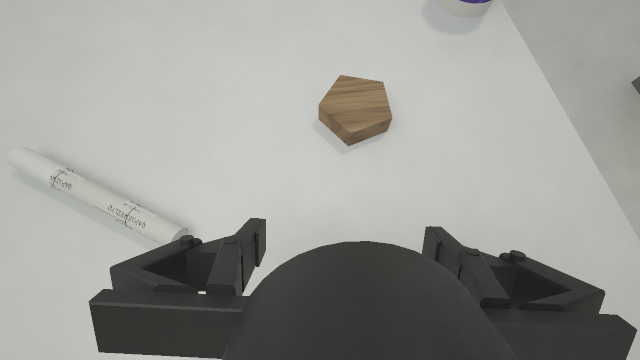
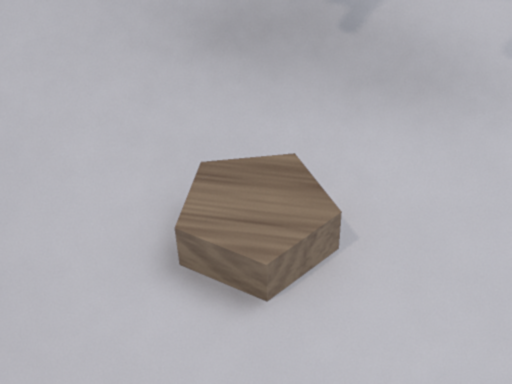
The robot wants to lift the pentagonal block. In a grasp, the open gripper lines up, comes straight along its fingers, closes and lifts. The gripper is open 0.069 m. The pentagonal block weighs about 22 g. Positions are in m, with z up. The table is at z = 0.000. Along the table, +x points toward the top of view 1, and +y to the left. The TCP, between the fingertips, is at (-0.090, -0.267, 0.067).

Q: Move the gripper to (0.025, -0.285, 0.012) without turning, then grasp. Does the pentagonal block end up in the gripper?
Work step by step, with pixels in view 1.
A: Open fingertips: (312, 106) and (401, 109)
Their height above the table: 0.012 m
Way in: clear.
The fingers overlap it by 0.014 m from their tips.
Width at the pads: 0.054 m
Once gripped, the pads press on it head-on.
Weight: about 22 g
Center of mass: (355, 109)
The pads can hold that.
Answer: Yes.

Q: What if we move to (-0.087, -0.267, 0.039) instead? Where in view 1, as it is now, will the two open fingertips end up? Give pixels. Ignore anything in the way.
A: (275, 241) and (404, 247)

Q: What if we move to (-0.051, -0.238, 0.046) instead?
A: (227, 174) and (350, 180)

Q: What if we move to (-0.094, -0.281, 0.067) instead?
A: (299, 243) and (458, 250)

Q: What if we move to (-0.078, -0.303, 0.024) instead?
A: (340, 231) and (457, 237)

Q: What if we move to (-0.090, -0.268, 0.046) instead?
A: (275, 244) and (412, 251)

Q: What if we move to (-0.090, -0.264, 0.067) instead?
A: (259, 234) and (416, 241)

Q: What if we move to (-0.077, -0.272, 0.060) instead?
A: (281, 210) and (425, 217)

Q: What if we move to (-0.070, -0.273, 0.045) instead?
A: (287, 206) and (415, 212)
